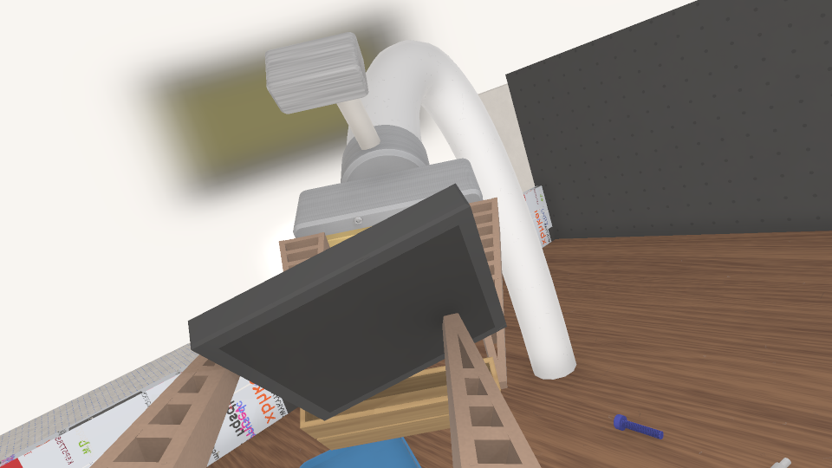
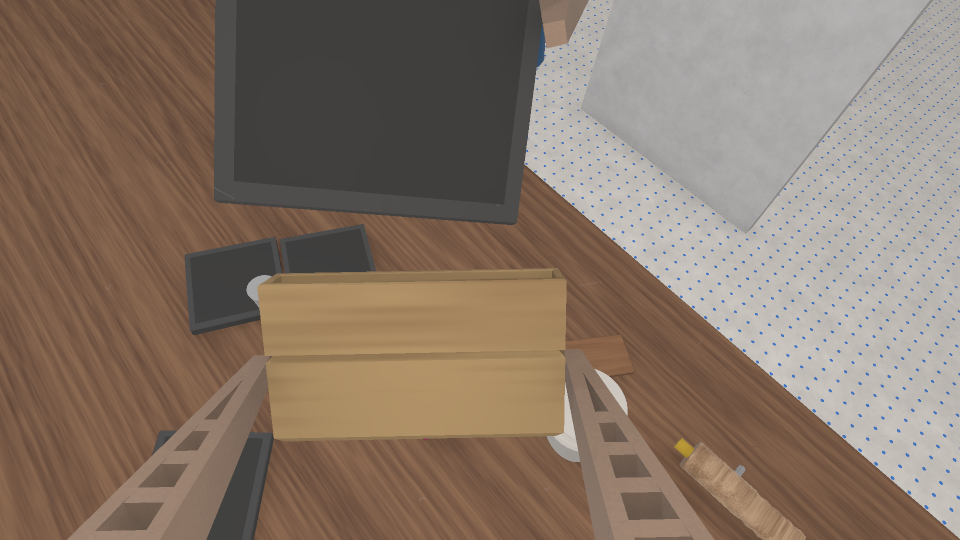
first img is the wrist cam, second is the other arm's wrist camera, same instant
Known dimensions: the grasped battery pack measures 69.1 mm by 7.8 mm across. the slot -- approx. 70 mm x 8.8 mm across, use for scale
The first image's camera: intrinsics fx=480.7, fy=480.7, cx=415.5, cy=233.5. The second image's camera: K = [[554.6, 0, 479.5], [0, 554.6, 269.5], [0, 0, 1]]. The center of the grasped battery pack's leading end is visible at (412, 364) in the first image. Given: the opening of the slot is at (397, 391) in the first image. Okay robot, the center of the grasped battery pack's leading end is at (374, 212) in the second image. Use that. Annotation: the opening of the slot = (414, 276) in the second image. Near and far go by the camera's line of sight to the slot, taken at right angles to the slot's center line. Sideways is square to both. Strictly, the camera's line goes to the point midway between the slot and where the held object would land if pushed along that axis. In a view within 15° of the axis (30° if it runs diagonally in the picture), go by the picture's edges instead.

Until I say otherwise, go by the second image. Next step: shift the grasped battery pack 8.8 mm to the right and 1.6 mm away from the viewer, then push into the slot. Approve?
Not yet. Swing the grasped battery pack's tail end 7.4° to the left, pivoting on its leading end. Turn it 14.3° clockwise, as seen from its tail end. Then make that move, and push it straight in.
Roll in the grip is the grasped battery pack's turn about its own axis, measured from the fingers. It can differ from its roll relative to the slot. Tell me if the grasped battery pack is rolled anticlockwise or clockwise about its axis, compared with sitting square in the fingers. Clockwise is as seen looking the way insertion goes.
anticlockwise
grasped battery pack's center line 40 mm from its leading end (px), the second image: (387, 34)
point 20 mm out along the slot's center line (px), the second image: (411, 195)
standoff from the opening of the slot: 16.4 mm
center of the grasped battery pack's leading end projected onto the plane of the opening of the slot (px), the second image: (378, 279)
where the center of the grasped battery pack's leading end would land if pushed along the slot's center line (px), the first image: (418, 379)
